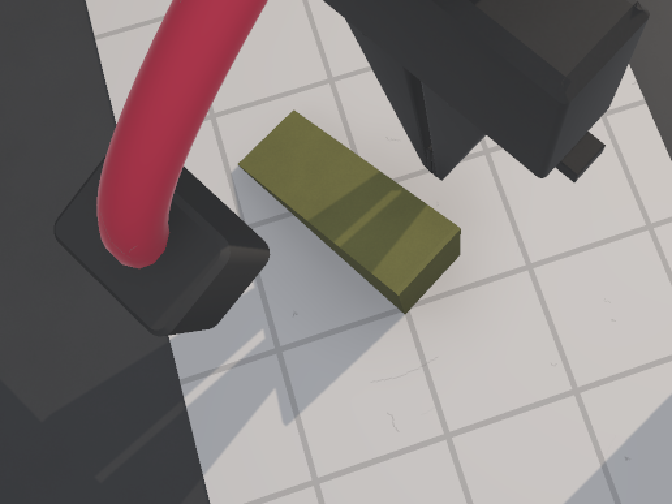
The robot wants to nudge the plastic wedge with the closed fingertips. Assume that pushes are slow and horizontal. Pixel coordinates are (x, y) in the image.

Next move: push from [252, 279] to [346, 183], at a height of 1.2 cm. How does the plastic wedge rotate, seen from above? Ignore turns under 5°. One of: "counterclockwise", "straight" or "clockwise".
clockwise
